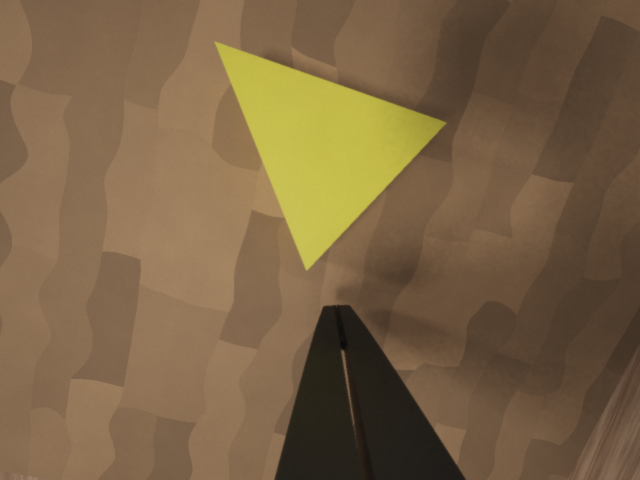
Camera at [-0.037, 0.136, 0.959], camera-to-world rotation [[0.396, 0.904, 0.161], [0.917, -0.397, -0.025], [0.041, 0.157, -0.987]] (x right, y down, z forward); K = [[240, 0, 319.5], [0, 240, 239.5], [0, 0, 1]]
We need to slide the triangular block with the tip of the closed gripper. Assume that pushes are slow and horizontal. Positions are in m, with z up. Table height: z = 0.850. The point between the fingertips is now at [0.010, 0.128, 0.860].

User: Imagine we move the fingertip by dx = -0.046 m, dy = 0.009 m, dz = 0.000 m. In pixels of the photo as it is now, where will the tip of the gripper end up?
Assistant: [314, 203]

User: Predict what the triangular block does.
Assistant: It slides, and turns clockwise by about 25° (seen from above).

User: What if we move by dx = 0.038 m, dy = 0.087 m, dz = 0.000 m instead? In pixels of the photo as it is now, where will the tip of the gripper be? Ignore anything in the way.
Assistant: [544, 304]
